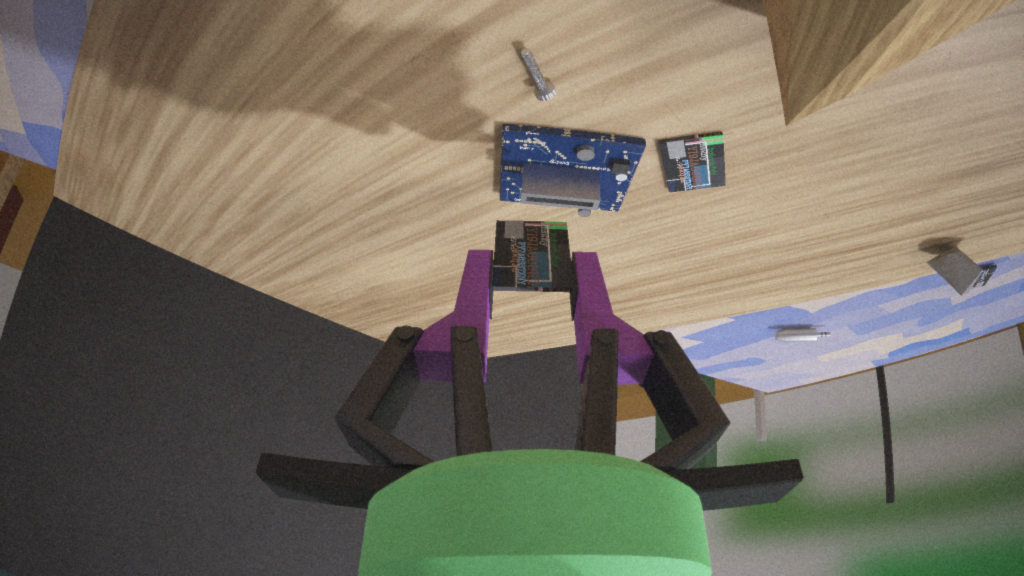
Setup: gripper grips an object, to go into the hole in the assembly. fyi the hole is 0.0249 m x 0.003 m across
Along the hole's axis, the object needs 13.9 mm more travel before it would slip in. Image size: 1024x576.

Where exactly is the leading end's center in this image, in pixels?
(531, 223)
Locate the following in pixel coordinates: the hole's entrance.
(560, 201)
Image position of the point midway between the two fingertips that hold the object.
(532, 266)
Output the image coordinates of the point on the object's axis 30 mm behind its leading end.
(532, 284)
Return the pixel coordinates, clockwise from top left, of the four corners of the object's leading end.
(496, 219), (566, 221), (566, 226), (496, 224)
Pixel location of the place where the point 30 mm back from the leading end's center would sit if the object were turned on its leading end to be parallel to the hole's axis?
(526, 304)
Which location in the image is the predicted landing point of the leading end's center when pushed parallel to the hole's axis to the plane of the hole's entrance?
(533, 189)
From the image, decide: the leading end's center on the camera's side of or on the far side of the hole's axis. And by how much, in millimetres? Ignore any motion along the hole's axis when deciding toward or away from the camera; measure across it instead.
camera's side, 7 mm
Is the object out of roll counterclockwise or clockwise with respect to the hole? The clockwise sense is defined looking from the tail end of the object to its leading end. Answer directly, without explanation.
counterclockwise
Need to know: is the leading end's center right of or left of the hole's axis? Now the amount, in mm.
left, 10 mm
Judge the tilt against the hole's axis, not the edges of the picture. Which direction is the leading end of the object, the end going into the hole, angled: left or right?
left
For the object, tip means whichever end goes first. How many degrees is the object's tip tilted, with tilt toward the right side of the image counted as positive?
-3°
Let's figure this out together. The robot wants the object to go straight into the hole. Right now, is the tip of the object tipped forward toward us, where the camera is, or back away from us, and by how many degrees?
Back away from us, 21 degrees.
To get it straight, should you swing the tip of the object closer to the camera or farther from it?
closer
